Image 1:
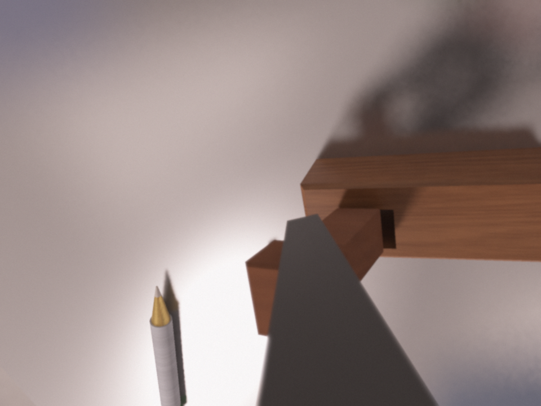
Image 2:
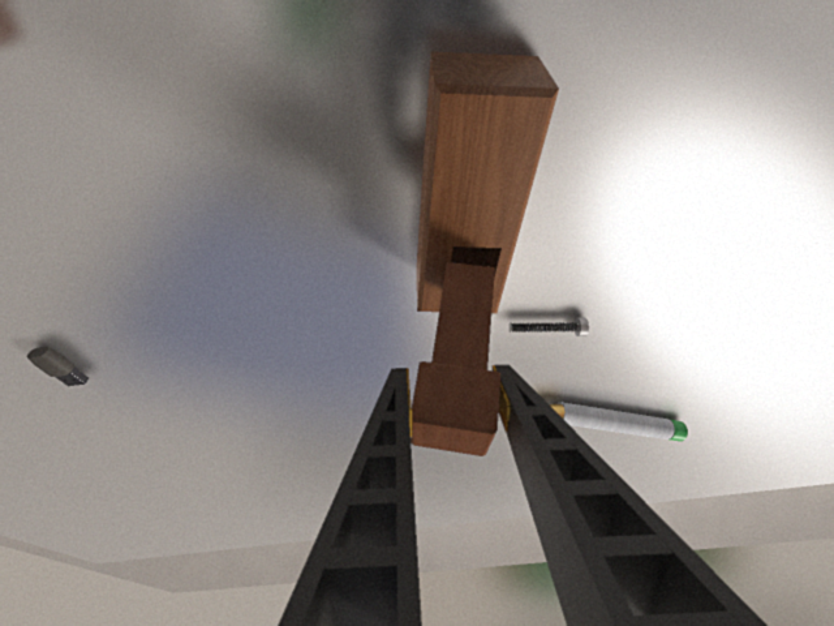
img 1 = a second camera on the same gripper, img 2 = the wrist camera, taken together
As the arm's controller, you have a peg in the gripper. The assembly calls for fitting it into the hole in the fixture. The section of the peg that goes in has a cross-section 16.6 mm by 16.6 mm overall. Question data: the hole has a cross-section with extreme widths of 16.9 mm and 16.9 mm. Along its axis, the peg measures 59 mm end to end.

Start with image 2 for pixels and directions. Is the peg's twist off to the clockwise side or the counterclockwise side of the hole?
counterclockwise
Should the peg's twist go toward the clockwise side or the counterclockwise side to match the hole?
clockwise
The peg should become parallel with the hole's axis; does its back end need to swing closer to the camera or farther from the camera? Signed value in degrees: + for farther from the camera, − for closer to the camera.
-8
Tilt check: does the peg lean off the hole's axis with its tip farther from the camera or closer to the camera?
Closer
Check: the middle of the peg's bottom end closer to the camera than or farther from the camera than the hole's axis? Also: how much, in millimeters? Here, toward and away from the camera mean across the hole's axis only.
3 mm farther
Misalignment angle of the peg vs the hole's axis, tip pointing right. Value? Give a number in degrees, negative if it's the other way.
11
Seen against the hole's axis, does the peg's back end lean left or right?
Left
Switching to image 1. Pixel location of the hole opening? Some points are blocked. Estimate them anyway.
(372, 229)
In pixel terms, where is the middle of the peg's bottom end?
(360, 229)
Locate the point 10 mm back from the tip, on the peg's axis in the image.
(350, 238)
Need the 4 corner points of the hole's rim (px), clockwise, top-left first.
(347, 210), (393, 209), (396, 248), (352, 247)
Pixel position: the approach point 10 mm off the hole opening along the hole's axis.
(368, 243)
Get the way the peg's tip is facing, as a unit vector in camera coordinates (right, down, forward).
[0.50, -0.30, 0.81]
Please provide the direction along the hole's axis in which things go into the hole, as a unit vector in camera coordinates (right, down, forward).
[0.32, -0.45, 0.83]
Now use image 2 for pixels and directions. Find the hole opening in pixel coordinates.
(473, 266)
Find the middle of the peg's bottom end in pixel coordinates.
(468, 278)
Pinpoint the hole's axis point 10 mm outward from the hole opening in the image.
(476, 285)
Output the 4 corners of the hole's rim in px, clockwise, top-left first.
(453, 246), (502, 247), (493, 284), (447, 282)
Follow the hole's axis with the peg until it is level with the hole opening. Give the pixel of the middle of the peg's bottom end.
(467, 273)
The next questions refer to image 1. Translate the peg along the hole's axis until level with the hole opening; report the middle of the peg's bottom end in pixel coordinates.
(361, 225)
